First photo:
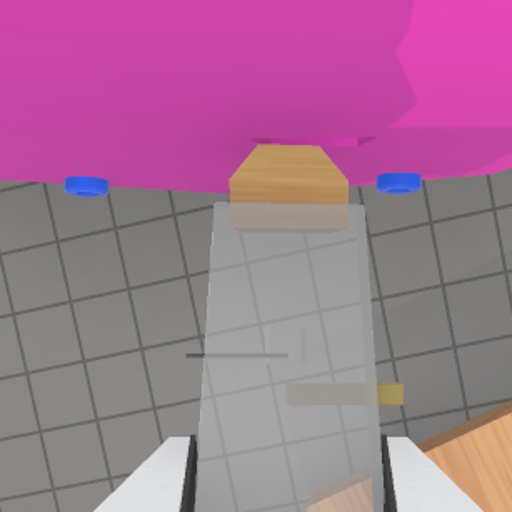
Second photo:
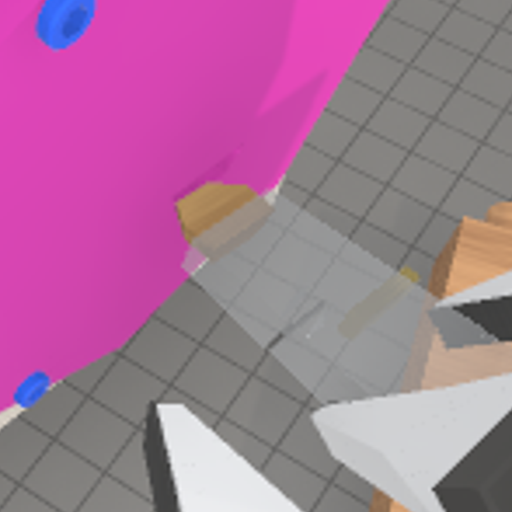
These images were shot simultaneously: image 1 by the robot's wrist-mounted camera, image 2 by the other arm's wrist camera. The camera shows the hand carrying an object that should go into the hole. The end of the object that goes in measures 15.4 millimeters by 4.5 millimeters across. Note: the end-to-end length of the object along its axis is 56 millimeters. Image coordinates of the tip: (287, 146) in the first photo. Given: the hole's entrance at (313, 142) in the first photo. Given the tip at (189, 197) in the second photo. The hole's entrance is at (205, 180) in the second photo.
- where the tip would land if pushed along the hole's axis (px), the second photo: (188, 197)
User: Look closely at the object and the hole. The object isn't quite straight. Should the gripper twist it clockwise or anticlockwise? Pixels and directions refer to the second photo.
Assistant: anticlockwise
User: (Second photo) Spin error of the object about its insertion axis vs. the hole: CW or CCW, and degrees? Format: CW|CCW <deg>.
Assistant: CW 11
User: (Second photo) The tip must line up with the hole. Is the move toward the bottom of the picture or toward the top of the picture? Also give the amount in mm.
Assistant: 4 mm up
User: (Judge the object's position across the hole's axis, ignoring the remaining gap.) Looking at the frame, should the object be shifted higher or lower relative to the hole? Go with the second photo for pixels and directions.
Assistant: Higher
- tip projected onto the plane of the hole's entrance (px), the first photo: (287, 145)
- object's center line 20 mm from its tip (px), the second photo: (286, 275)
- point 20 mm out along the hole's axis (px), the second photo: (302, 257)
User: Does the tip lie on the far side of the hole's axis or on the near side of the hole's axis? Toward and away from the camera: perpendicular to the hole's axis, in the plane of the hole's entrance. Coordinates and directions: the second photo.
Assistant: near side
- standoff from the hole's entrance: 0 mm
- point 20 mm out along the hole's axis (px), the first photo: (311, 299)
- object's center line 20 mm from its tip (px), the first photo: (287, 301)
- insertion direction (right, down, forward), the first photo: [0.00, -1.00, -0.10]
